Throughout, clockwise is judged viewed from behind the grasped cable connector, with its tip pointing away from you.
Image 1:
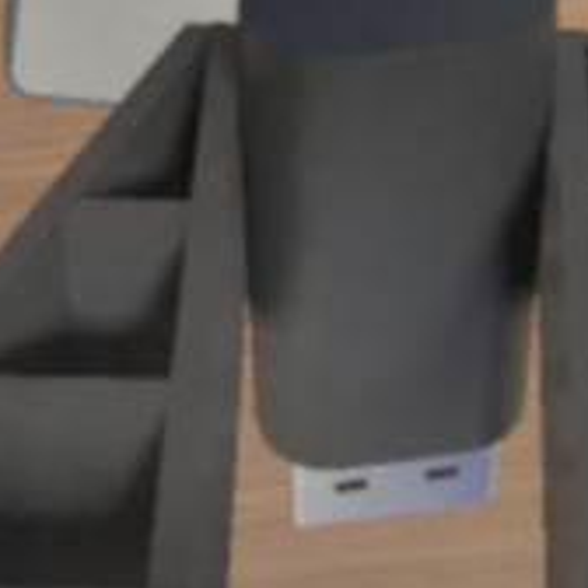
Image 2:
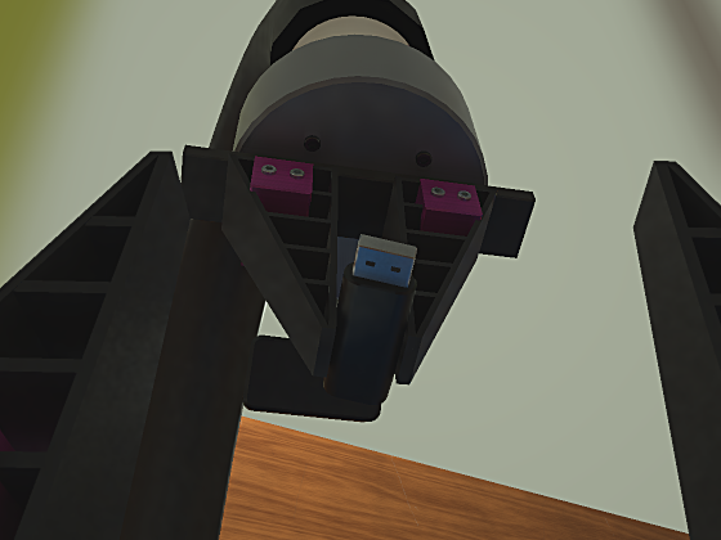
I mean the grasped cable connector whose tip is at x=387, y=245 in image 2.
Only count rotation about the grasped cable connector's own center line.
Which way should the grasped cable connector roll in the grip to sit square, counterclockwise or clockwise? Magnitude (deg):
Clockwise, 11°
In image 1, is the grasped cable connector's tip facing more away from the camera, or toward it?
Away
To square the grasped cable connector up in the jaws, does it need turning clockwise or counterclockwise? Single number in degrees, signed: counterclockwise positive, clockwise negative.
-11
